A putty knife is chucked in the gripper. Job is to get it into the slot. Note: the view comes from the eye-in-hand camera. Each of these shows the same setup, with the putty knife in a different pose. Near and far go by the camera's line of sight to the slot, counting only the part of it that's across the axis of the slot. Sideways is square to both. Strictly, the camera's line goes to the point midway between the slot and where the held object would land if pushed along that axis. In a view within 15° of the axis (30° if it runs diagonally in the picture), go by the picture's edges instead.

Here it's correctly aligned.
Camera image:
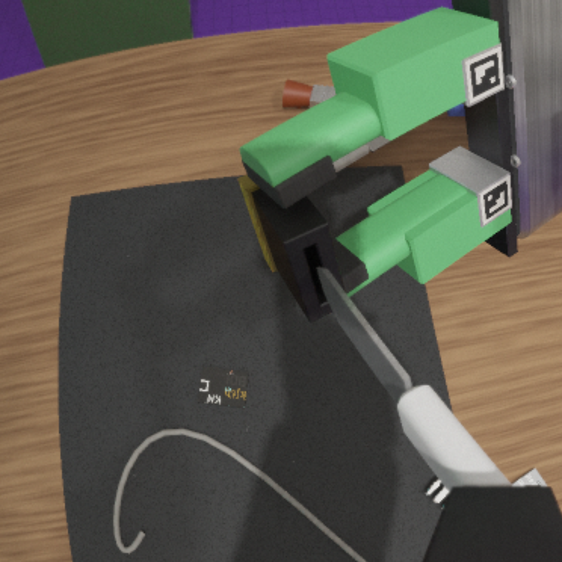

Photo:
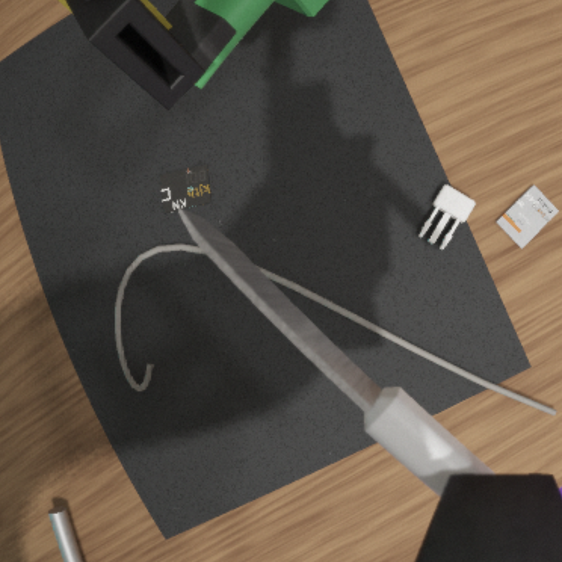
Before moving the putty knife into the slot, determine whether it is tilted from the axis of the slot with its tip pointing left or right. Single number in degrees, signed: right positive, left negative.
-6
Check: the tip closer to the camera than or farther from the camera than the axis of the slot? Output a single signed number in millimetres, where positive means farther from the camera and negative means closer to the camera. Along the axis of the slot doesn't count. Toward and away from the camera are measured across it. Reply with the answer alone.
+9
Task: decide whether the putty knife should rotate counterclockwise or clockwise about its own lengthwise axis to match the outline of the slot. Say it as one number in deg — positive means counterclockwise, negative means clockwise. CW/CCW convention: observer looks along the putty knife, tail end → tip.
0
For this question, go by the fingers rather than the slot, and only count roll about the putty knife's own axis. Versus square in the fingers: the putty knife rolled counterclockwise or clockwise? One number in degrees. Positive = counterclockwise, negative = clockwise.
+32
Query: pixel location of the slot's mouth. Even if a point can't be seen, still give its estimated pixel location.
(151, 57)
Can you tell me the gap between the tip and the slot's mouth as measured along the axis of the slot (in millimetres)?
40

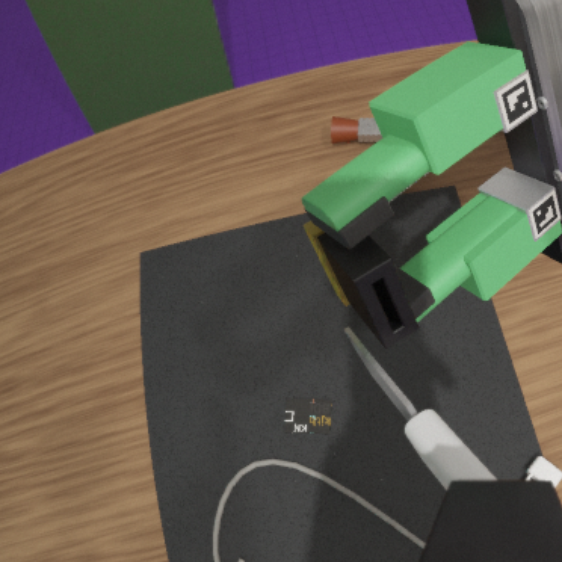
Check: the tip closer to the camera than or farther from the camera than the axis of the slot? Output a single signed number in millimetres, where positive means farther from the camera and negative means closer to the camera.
0
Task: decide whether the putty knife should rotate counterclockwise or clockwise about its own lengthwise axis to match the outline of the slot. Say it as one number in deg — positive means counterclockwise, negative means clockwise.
-1
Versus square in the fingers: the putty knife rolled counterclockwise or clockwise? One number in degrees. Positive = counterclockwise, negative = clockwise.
+9
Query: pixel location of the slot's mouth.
(388, 306)
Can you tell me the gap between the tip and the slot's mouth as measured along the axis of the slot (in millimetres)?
1
